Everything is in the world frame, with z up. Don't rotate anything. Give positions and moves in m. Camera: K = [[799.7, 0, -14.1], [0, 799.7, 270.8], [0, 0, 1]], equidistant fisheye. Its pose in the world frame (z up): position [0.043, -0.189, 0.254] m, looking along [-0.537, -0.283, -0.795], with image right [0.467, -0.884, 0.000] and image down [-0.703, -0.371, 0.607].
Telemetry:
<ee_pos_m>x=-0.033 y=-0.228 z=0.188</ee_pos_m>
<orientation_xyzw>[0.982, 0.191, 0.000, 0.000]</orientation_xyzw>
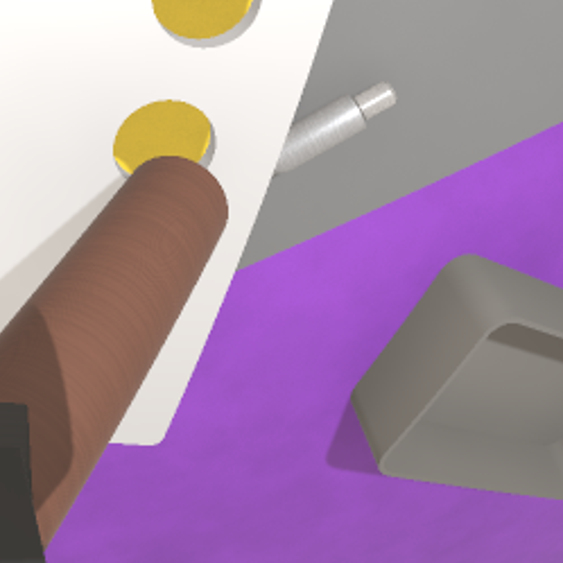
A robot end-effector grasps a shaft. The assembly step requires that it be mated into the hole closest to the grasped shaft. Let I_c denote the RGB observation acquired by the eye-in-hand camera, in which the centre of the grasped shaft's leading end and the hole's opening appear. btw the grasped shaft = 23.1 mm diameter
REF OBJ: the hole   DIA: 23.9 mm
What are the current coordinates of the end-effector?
x=-0.033 y=-0.228 z=0.188
